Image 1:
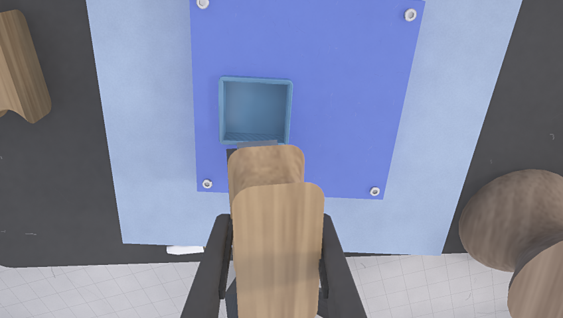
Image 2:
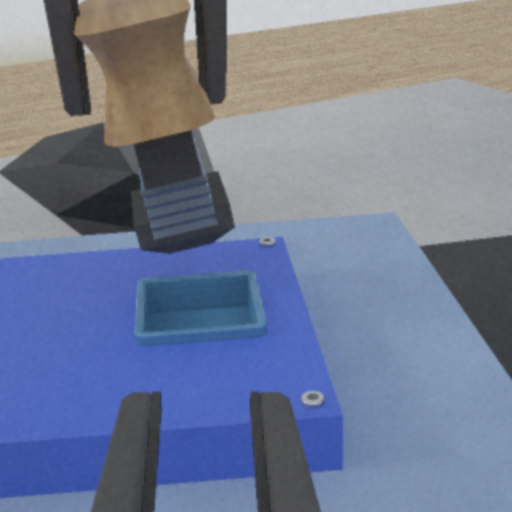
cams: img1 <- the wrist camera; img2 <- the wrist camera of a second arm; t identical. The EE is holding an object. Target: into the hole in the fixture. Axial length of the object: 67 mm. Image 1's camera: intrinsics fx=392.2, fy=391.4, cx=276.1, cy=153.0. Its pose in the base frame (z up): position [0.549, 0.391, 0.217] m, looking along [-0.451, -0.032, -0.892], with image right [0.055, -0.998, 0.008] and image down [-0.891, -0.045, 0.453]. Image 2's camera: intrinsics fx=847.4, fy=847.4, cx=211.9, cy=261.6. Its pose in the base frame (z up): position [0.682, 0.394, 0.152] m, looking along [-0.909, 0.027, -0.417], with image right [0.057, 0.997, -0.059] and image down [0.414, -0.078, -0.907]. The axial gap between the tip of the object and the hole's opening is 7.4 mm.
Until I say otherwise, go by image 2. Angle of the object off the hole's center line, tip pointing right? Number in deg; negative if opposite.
+8.6
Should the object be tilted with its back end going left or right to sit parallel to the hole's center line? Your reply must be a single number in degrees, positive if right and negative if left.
+8.6
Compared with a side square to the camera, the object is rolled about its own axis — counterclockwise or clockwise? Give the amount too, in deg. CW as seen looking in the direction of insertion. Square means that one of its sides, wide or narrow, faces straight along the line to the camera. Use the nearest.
Clockwise, 0.7 deg
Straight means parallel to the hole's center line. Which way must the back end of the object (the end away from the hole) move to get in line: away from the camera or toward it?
Away from the camera
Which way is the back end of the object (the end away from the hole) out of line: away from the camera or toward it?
Toward it
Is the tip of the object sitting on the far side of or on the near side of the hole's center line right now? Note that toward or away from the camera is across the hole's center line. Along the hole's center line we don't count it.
Far side
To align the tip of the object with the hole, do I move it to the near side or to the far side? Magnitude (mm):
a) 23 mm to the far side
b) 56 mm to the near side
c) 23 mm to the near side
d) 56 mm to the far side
c
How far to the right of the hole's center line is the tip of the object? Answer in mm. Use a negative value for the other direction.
-1
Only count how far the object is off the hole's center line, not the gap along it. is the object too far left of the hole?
yes
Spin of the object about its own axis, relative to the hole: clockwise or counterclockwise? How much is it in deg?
Counterclockwise, 3.2 deg
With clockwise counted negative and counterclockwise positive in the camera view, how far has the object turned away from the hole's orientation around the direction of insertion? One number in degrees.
+3.2°
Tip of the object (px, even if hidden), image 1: (255, 166)
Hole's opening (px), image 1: (254, 114)
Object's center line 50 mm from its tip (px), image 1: (271, 231)
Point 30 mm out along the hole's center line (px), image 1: (251, 142)
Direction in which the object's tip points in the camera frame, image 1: [-0.16, -0.43, 0.89]
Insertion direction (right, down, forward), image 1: [-0.01, -0.45, 0.89]
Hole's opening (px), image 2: (198, 300)
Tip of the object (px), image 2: (188, 240)
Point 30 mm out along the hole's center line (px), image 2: (190, 192)
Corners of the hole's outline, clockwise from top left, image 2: (145, 280), (247, 272), (258, 322), (142, 331)
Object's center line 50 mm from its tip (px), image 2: (146, 68)
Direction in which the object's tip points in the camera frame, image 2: [0.21, 0.87, 0.44]
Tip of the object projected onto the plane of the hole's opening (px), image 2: (190, 263)
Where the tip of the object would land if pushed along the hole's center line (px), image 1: (255, 159)
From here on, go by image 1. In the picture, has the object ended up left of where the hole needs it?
No
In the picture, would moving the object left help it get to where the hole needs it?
Yes
